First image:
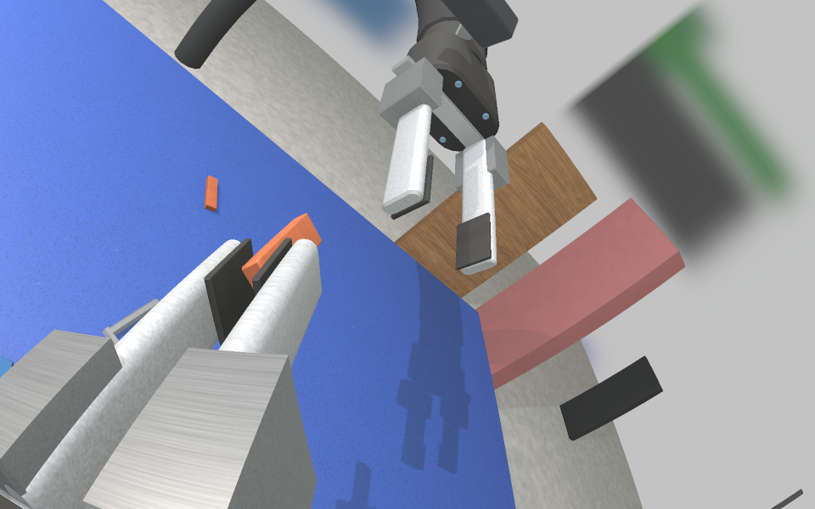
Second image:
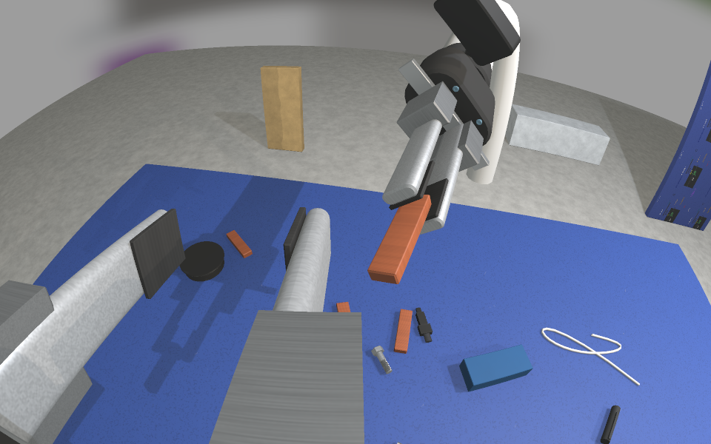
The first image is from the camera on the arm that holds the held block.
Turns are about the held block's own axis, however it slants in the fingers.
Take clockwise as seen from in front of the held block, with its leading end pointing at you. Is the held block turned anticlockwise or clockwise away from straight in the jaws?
Clockwise

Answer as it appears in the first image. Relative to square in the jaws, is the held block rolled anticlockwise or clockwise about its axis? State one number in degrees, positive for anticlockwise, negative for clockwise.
25
